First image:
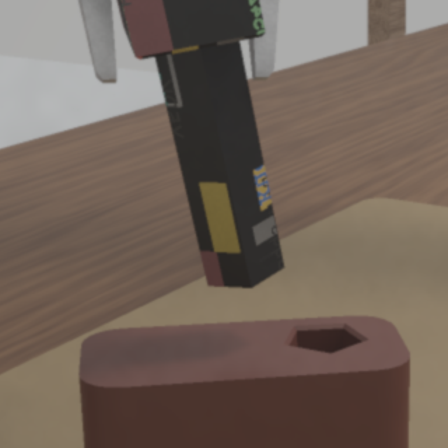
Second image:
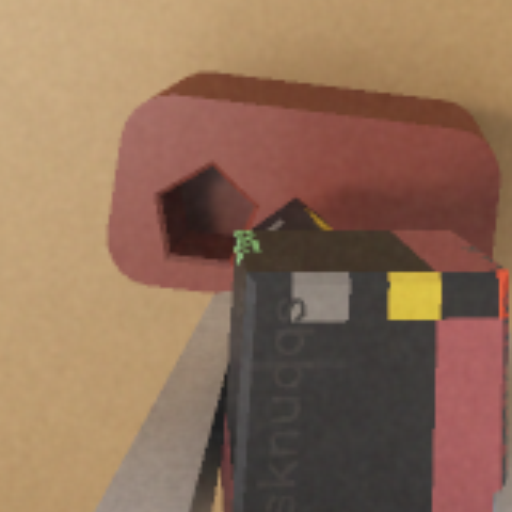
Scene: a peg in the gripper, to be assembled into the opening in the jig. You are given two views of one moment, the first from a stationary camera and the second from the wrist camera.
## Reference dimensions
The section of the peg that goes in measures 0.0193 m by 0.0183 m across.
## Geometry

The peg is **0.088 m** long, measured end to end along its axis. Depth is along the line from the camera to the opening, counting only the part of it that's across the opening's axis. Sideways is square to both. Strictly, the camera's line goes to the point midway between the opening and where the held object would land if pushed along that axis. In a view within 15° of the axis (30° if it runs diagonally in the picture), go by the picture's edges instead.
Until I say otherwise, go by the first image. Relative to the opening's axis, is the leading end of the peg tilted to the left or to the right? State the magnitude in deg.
Right, 9°
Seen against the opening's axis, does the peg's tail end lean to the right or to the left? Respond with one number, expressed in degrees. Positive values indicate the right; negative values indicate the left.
-9
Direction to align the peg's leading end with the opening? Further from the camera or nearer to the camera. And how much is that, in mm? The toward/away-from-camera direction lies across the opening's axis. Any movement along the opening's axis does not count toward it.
Further, 2.8 mm
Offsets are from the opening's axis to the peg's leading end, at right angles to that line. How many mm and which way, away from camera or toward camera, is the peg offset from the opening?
2.8 mm toward the camera.
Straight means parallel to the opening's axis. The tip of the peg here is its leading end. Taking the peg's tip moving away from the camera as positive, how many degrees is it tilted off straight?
7°
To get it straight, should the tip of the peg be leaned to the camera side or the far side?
Lean it 7° to the camera side.
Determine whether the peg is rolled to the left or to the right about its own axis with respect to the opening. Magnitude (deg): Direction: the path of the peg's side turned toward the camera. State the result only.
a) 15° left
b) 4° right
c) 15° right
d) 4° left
b
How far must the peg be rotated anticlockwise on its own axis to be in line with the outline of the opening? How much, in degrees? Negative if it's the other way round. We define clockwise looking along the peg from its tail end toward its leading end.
-4
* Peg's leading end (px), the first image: (244, 271)
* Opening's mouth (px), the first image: (324, 337)
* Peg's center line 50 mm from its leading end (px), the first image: (203, 79)
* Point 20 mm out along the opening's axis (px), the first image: (324, 263)
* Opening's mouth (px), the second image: (204, 217)
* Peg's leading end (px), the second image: (293, 253)
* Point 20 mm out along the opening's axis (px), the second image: (185, 245)
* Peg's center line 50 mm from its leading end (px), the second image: (328, 323)
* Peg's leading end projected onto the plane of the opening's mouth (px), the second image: (301, 226)
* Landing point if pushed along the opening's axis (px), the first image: (246, 342)
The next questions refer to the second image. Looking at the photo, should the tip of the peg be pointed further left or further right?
It should be pointed further right.
